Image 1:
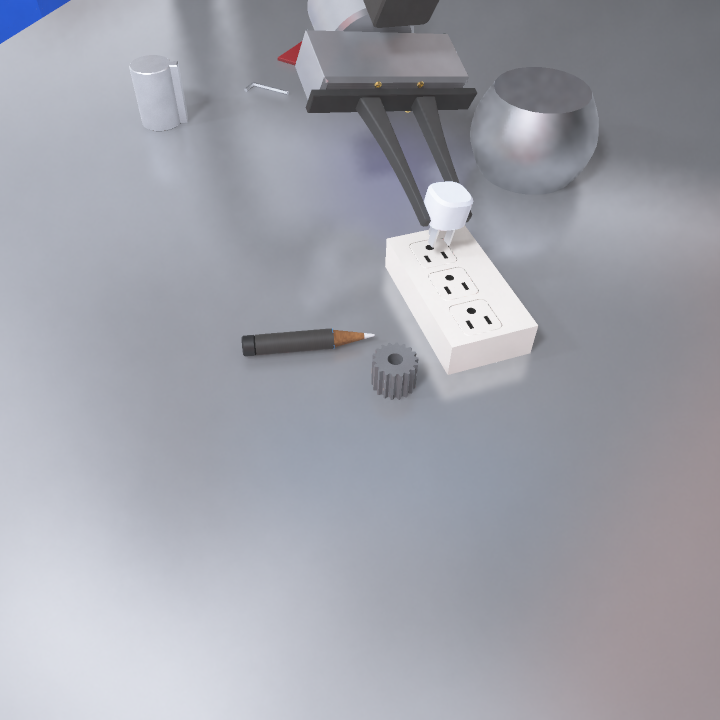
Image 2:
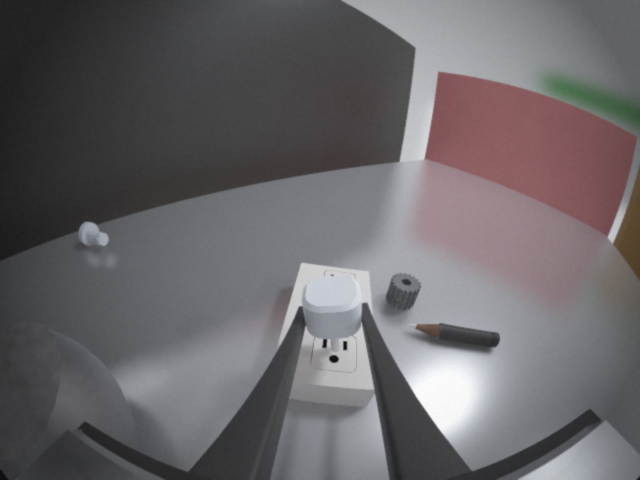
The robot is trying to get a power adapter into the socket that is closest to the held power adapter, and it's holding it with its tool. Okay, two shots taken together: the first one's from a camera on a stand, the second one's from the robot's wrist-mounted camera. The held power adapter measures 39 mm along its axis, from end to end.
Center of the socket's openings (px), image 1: (433, 252)
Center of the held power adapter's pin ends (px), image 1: (435, 239)
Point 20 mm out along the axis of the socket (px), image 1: (435, 229)
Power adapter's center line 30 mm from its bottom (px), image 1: (447, 202)
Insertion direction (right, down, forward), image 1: [-0.01, 0.67, 0.74]
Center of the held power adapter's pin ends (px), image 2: (335, 341)
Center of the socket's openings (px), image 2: (334, 351)
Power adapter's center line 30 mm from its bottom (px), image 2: (332, 303)
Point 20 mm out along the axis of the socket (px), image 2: (339, 330)
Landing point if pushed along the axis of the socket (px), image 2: (333, 351)
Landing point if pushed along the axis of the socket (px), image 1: (433, 251)

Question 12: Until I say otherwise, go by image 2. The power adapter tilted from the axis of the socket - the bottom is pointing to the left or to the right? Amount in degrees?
Right, 11°

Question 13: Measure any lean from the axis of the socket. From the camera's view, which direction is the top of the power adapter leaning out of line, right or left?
Left

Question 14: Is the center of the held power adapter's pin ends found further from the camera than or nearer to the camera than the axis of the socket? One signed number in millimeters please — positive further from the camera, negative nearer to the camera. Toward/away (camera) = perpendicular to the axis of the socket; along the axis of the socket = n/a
-1

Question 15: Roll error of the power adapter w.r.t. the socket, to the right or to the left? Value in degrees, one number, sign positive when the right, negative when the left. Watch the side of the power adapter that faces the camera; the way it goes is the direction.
+4

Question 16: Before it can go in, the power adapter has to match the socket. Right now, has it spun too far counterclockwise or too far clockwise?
counterclockwise
